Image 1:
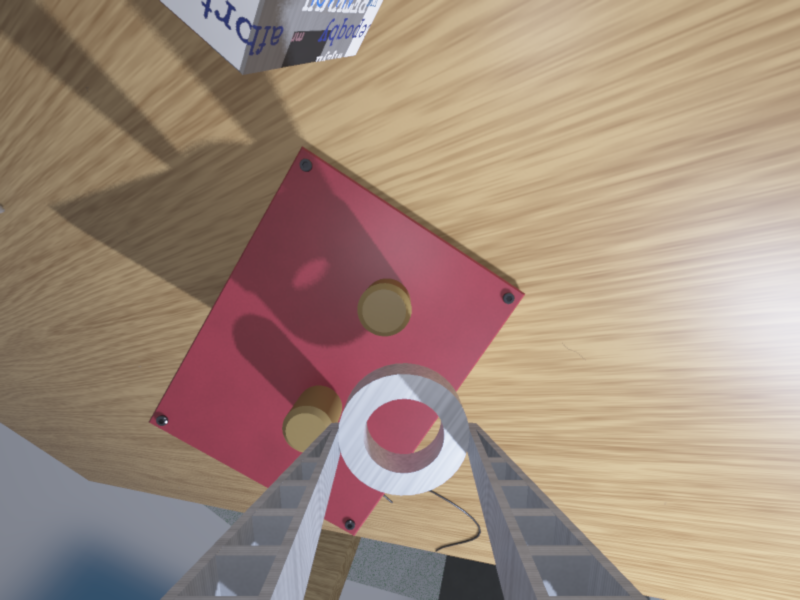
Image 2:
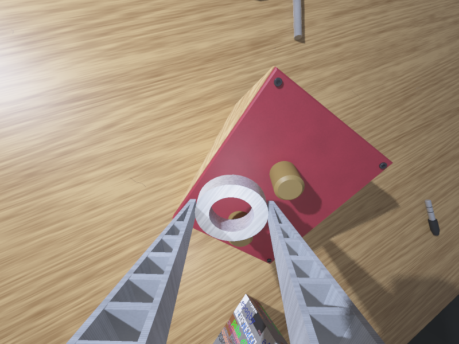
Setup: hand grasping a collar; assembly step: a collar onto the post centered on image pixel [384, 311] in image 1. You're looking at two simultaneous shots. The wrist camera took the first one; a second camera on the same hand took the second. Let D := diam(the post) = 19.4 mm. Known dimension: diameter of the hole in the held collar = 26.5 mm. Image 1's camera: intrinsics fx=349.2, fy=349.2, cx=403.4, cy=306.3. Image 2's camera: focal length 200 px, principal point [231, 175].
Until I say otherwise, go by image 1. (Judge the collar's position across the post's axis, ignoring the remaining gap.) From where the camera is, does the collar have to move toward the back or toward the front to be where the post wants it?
front
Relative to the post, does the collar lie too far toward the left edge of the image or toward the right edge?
It lies too far toward the right edge.
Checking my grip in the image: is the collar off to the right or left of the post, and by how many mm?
Right, 10.1 mm
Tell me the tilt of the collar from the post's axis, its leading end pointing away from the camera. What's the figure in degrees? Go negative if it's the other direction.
0
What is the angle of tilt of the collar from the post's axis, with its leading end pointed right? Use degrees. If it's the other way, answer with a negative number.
0
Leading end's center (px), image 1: [403, 420]
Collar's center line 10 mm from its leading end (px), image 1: [403, 435]
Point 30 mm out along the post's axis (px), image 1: [377, 331]
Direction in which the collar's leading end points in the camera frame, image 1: [-0.01, -0.17, 0.98]
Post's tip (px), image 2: [240, 239]
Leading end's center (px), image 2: [231, 203]
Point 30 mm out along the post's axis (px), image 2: [241, 277]
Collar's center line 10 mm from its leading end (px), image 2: [231, 214]
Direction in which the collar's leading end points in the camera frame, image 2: [0.02, -0.50, 0.86]
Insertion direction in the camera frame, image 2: [0.01, -0.51, 0.86]
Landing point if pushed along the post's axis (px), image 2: [231, 198]
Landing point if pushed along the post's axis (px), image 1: [403, 413]
